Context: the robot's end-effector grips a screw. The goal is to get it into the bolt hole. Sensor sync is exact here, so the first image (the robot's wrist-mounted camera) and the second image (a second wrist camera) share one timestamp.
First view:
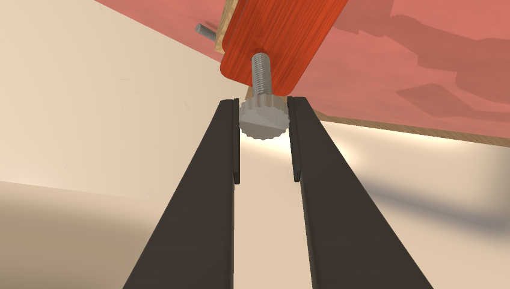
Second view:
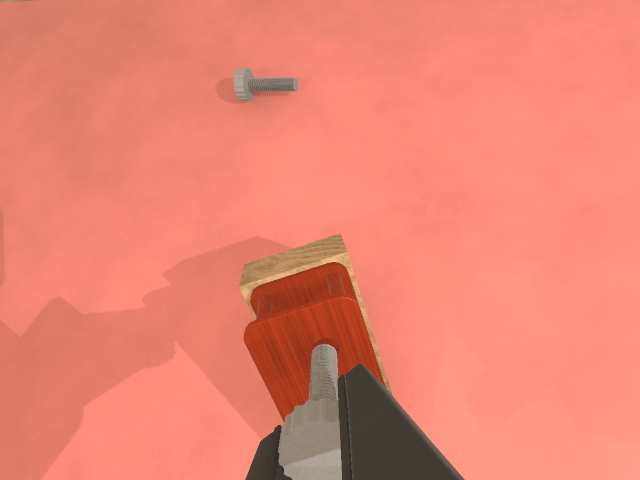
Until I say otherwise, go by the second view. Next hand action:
Swing the screw's tail end 4.6° right and 6.8° away from the camera, pivoting on its tip. Move the screw 0.8 mm right. Then push it straight in.
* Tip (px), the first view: (260, 59)
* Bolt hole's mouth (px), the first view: (258, 56)
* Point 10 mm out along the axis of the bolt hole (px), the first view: (259, 68)
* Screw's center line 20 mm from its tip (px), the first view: (262, 91)
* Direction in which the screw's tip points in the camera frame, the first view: [-0.03, -0.79, 0.61]
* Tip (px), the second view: (324, 354)
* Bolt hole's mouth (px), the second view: (326, 349)
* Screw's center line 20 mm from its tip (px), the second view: (324, 400)
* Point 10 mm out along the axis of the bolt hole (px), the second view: (329, 371)
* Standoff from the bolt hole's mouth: 2.3 mm
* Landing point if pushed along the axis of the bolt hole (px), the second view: (323, 349)
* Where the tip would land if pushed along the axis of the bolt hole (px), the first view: (260, 56)

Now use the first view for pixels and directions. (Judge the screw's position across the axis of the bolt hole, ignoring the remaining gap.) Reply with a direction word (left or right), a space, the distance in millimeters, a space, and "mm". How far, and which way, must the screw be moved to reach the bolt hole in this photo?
left 0.7 mm

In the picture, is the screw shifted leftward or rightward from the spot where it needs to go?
It's shifted rightward.
